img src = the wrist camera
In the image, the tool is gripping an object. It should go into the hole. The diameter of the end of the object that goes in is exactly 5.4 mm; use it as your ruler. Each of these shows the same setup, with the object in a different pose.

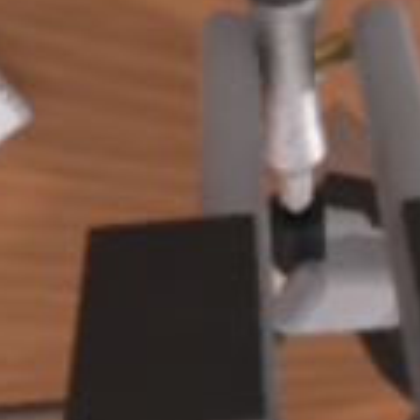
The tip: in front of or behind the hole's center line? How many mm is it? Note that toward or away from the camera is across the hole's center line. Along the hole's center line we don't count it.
in front, 3.7 mm
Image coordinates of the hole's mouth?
(296, 207)
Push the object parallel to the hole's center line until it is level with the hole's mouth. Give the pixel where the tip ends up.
(297, 224)
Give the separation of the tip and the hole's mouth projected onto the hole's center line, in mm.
5.5 mm

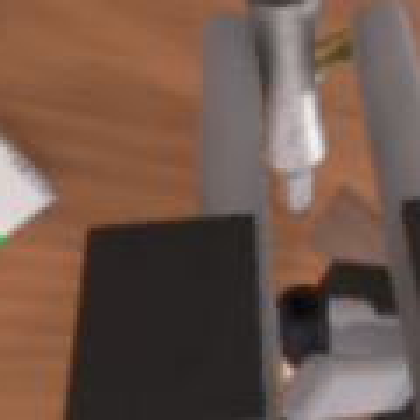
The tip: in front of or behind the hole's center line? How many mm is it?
0.0 mm
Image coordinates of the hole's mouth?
(303, 304)
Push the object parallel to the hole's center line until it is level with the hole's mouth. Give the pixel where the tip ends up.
(303, 304)
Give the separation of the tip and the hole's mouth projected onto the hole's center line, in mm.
29.2 mm

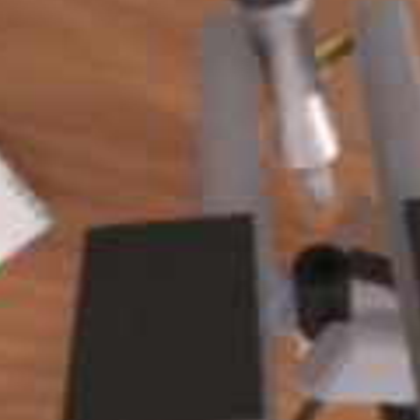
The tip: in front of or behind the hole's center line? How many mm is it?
behind, 3.5 mm
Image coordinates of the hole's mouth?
(322, 264)
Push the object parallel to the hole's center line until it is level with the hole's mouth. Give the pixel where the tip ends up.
(321, 249)
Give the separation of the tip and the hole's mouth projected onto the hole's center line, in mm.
11.3 mm

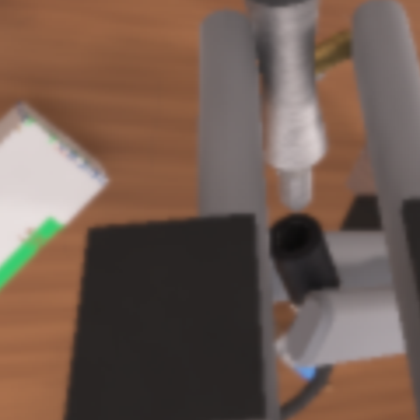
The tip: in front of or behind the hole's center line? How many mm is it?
behind, 1.6 mm
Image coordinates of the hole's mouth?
(293, 236)
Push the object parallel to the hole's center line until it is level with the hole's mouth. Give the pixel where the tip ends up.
(303, 224)
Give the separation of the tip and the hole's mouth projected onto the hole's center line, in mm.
5.3 mm
